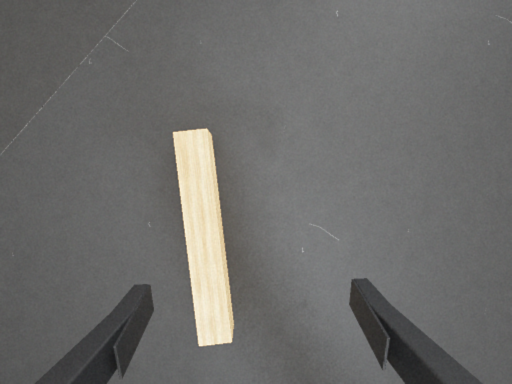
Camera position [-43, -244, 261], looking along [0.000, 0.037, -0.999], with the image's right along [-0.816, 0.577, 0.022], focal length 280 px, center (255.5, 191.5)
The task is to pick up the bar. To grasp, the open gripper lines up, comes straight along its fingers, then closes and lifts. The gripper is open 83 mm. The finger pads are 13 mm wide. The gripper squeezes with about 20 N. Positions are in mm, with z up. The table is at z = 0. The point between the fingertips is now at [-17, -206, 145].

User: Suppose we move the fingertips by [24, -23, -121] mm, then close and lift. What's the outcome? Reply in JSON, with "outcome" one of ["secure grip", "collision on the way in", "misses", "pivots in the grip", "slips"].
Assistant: {"outcome": "secure grip"}
